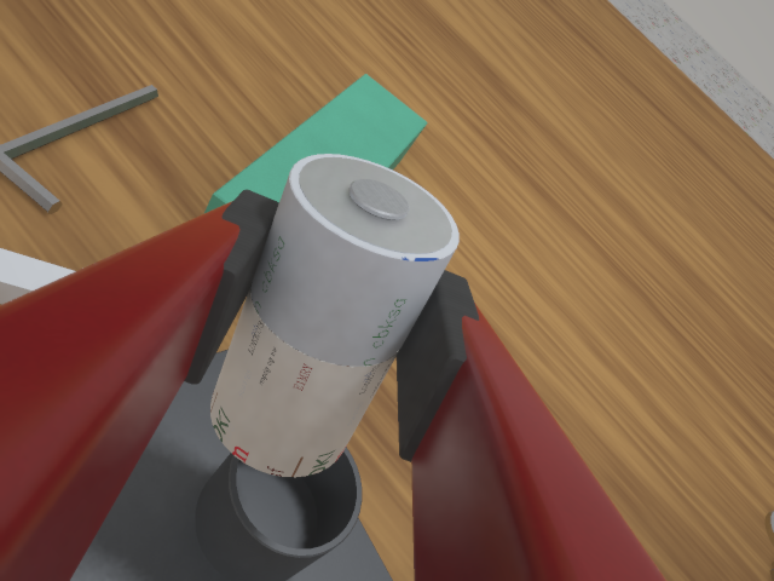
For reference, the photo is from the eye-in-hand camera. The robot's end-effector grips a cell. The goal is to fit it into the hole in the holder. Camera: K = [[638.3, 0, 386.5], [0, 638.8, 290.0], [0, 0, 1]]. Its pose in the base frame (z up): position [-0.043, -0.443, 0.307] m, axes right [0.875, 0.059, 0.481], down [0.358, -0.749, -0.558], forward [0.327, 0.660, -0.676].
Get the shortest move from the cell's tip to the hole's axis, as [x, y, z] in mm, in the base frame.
[14.9, -3.1, 0.0]
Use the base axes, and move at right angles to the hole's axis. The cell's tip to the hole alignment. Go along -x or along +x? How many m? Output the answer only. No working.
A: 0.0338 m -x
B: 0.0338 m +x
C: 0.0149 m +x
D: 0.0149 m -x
C
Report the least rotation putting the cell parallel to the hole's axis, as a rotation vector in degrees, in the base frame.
[13, 7, 0]
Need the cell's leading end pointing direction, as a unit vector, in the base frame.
[0.12, -0.22, -0.97]
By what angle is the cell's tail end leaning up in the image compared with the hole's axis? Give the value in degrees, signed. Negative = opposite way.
13
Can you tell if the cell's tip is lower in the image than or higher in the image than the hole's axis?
higher
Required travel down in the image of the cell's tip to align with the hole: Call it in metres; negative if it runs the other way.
0.0041
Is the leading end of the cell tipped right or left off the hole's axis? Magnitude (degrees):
6° right
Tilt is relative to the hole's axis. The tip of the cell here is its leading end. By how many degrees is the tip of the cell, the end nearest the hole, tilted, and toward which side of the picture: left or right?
6° to the right
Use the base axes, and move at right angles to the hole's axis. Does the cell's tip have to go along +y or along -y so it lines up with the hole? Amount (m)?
0.0031 m -y
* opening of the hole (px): (299, 482)
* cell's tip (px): (281, 417)
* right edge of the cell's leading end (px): (347, 429)
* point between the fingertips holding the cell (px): (341, 277)
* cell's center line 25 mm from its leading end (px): (315, 341)
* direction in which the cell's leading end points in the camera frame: [-0.38, 0.75, 0.55]
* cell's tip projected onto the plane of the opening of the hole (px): (247, 455)
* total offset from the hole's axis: 0.0152 m
